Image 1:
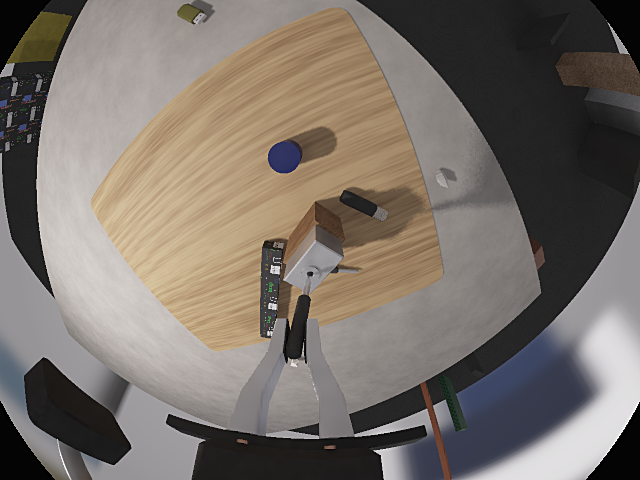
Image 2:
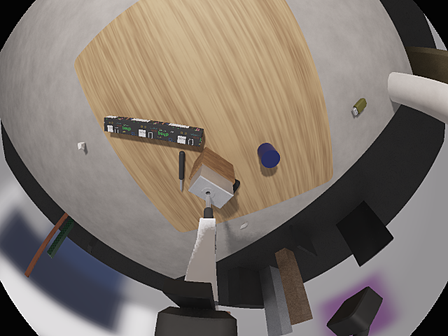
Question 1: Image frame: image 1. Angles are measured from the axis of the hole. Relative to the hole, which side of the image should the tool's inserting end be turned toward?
Left

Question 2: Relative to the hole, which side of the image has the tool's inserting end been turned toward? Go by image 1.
Right

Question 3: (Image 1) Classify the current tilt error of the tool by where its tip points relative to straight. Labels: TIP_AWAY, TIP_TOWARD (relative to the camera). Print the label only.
TIP_AWAY
